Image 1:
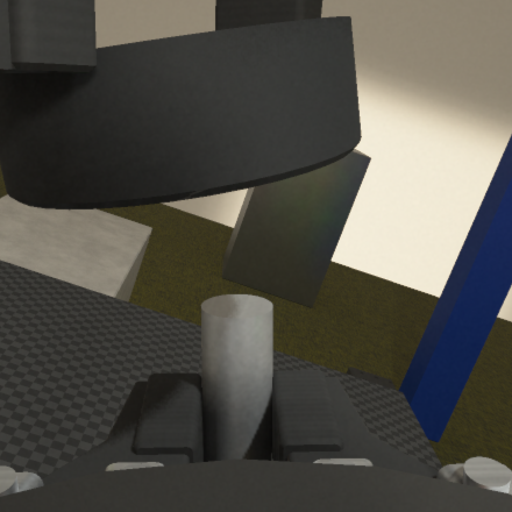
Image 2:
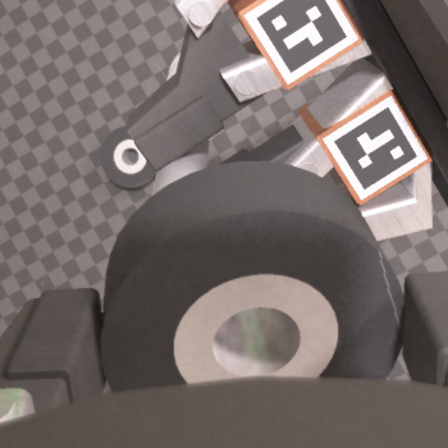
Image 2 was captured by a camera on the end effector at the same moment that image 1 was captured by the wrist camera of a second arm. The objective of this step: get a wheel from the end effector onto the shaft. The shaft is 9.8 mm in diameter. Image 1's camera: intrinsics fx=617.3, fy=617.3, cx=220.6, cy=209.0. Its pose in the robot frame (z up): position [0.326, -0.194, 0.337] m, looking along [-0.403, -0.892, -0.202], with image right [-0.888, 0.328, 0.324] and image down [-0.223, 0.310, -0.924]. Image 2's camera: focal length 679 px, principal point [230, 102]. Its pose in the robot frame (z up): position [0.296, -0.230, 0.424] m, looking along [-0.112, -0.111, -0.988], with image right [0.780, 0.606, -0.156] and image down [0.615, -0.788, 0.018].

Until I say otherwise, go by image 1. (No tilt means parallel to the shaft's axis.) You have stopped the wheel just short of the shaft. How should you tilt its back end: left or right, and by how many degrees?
Right, 8°

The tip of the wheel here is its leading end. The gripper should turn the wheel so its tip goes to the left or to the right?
So the tip goes to the left.

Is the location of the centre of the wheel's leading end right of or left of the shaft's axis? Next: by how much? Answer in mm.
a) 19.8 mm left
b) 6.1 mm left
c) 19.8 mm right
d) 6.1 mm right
b

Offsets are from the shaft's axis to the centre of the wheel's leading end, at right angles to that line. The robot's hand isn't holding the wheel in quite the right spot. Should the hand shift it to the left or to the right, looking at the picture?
It should shift it to the right.

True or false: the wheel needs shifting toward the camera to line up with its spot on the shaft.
False

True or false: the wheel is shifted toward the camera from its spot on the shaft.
True

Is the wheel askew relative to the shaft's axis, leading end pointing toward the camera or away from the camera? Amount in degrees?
Away, 3°
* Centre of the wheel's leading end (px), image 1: [186, 164]
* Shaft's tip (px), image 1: [237, 305]
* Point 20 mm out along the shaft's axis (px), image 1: [236, 158]
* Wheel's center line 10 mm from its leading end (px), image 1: [172, 75]
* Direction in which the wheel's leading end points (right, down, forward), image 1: [0.14, 0.96, 0.24]
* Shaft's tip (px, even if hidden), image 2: [175, 213]
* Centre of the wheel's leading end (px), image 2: [242, 278]
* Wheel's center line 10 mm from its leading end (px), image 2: [253, 325]
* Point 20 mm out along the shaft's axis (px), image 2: [164, 278]
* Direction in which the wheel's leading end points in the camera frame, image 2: [-0.12, -0.39, 0.91]
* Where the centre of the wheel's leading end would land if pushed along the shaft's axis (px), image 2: [240, 212]
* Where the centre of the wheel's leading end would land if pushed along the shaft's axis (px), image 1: [189, 333]

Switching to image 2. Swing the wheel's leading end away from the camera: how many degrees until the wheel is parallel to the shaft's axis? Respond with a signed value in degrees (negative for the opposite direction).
4

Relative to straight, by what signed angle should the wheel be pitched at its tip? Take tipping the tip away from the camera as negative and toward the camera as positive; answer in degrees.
-4°
